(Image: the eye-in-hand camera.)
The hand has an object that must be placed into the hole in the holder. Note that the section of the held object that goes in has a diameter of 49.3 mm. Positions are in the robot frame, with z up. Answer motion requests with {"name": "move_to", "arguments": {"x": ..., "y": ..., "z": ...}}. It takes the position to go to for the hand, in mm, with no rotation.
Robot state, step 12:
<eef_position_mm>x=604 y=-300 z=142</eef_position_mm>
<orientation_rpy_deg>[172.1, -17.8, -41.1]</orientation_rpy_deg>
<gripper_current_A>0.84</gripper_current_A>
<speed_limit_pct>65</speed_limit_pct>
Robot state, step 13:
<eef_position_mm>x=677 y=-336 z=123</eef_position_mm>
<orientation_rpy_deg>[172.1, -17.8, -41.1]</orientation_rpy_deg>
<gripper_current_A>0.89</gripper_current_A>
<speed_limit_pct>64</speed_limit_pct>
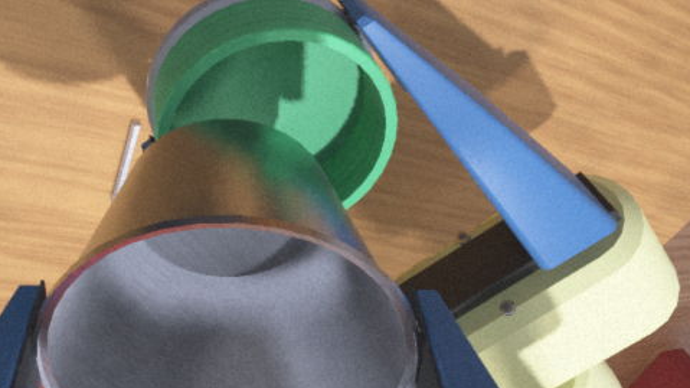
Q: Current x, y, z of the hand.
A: x=677 y=-336 z=123

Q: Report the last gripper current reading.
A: 0.89 A

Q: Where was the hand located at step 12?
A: x=604 y=-300 z=142
